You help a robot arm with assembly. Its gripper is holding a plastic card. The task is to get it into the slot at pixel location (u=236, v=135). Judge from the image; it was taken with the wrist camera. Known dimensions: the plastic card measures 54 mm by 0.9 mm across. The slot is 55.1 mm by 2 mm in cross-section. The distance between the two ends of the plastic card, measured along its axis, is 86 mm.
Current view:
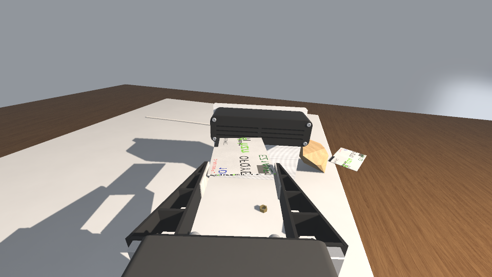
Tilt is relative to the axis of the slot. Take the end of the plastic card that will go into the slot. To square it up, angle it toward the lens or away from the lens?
Toward the lens
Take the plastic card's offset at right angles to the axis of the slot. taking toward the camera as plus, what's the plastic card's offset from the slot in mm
+7.3 mm
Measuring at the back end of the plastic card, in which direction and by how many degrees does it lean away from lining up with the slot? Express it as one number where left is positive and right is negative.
-4°
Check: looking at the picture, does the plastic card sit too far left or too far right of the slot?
Too far right
